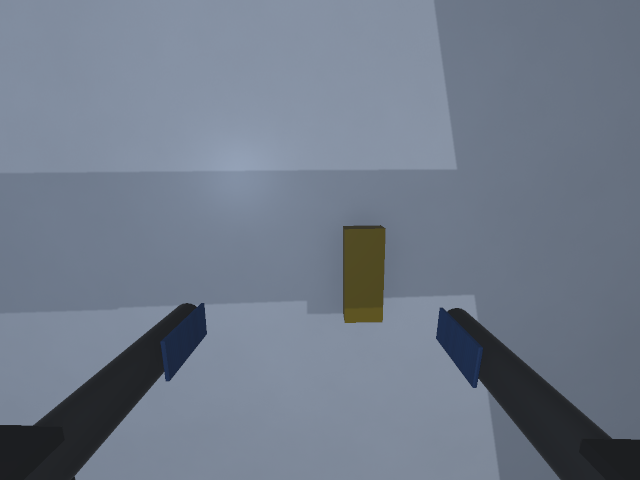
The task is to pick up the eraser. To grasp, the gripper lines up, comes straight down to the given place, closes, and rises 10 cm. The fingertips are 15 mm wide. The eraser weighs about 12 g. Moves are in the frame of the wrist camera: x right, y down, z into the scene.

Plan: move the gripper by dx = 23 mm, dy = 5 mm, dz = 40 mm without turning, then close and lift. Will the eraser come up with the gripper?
Yes
